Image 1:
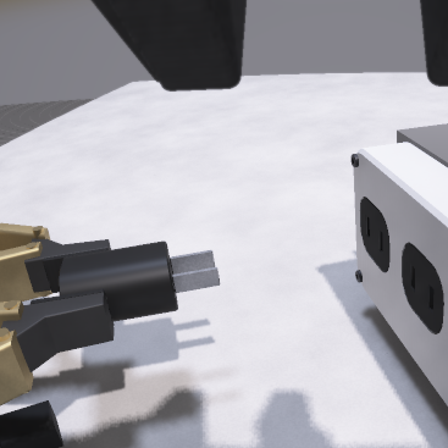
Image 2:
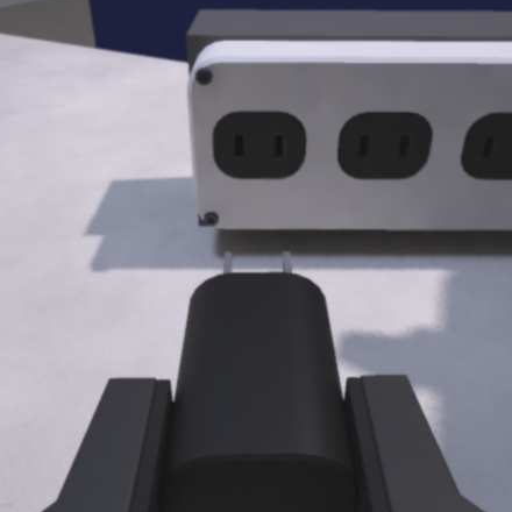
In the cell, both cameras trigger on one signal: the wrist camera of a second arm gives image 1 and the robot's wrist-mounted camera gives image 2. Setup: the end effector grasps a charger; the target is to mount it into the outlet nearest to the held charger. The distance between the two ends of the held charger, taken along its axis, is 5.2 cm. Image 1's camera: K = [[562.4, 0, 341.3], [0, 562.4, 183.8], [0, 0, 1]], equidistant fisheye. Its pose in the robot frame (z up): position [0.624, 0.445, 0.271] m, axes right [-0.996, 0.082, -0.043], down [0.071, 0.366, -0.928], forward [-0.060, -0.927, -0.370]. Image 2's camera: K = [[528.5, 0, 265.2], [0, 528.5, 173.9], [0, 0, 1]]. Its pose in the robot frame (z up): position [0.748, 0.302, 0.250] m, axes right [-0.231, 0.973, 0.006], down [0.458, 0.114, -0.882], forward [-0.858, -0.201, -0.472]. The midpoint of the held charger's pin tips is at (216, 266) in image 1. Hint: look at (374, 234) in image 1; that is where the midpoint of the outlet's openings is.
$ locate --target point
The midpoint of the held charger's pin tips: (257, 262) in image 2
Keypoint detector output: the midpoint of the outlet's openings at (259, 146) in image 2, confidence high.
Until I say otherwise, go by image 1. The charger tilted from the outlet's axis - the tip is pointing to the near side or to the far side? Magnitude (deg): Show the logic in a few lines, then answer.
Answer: If it were straight, the charger would be seen about 88° from end-on
It's seen about 87° from end-on
Its tail end leans 88 - 87 = 1° to the near side, so its tip points to the far side
Answer: Far side, 1 degree
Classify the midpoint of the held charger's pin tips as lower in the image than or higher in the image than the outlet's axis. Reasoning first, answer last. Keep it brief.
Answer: Tip at (216, 266), outlet at (374, 234)
Gap along the axis ≈ 57.0 mm
Pushed straight in, it lands at (374, 237)
Its miss has a component of 3.5 px toward the bottom of the picture
Scale that way ≈ 2.78 px/mm
Offset = 3.5 / 2.78 = 1.3 mm
Answer: Lower
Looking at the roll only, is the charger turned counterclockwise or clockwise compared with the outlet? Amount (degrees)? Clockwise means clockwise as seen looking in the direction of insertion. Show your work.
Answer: Across its tip, its midline runs from (215, 258) to (217, 274)
Matched to the outlet, that would run from (215, 258) to (217, 274)
So it's rolled about 0°
Answer: 0 degrees
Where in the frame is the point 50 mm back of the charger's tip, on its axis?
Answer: (73, 291)
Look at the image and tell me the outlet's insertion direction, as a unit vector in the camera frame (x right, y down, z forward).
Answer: [0.95, -0.15, 0.28]
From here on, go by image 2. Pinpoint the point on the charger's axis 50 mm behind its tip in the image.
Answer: (259, 488)
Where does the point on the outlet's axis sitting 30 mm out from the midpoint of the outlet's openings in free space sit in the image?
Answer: (258, 194)
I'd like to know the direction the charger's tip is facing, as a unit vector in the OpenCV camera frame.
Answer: [-0.02, -0.47, 0.88]
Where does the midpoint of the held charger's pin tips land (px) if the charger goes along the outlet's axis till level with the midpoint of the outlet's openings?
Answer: (259, 150)
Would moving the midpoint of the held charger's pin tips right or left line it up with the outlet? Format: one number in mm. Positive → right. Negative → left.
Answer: 0.0
